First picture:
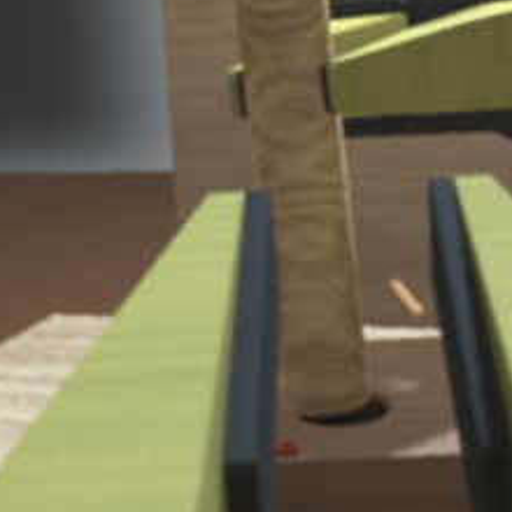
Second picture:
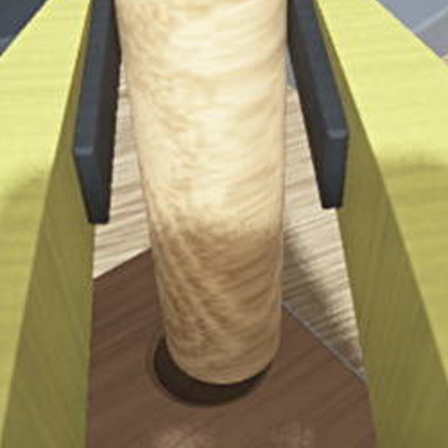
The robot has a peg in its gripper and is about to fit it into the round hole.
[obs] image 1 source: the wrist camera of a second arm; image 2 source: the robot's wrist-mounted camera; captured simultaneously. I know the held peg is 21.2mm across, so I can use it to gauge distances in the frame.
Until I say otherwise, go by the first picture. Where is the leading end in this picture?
(326, 400)

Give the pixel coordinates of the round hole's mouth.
(342, 407)

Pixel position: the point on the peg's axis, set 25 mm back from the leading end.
(314, 297)

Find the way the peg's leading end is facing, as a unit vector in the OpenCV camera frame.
[0.11, 0.99, 0.10]

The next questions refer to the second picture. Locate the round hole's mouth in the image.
(208, 353)

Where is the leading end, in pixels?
(223, 335)

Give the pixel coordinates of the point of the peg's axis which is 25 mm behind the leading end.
(218, 256)

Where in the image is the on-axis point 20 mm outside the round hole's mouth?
(196, 295)

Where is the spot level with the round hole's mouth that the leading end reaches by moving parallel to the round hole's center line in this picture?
(224, 341)

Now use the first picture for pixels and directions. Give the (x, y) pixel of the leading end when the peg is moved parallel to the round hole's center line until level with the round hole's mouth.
(326, 408)

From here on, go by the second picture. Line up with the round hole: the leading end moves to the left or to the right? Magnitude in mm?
3.3 mm left

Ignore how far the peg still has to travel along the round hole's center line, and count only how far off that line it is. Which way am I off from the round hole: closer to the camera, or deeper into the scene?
Deeper into the scene.
